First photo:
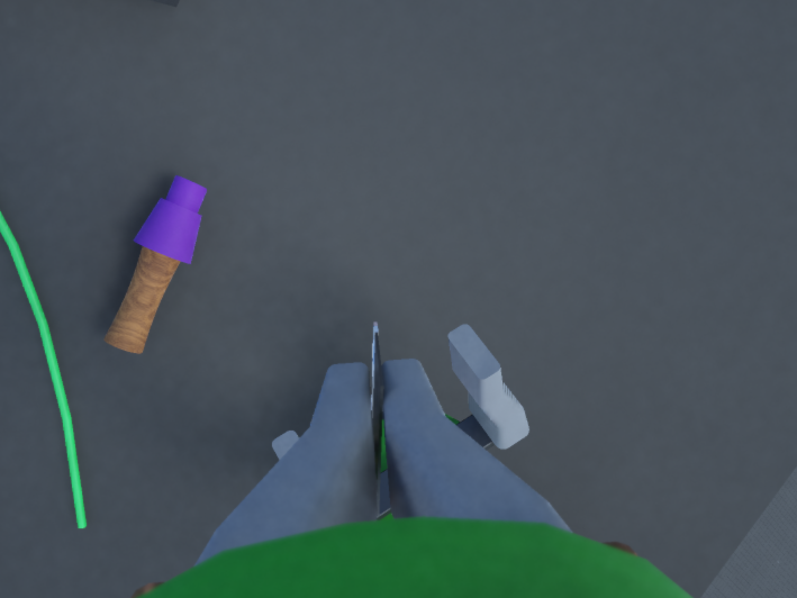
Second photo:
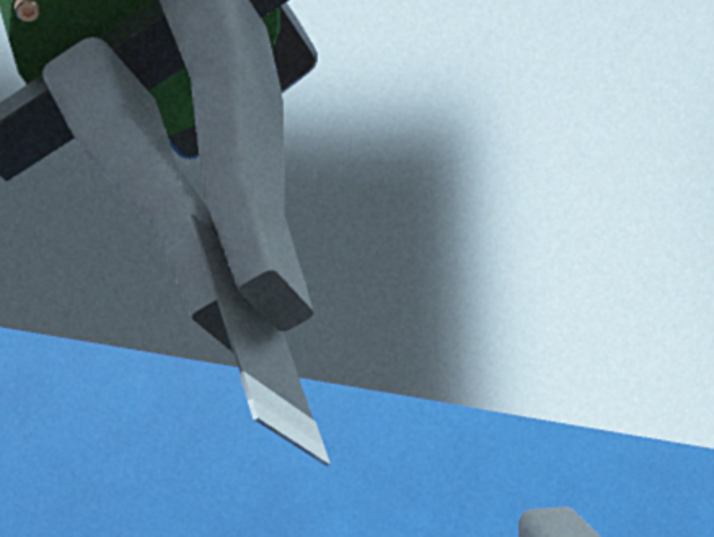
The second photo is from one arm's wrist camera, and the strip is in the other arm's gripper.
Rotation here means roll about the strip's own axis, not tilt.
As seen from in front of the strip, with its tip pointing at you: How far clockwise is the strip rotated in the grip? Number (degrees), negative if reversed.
-5
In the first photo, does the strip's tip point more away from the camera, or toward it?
Away
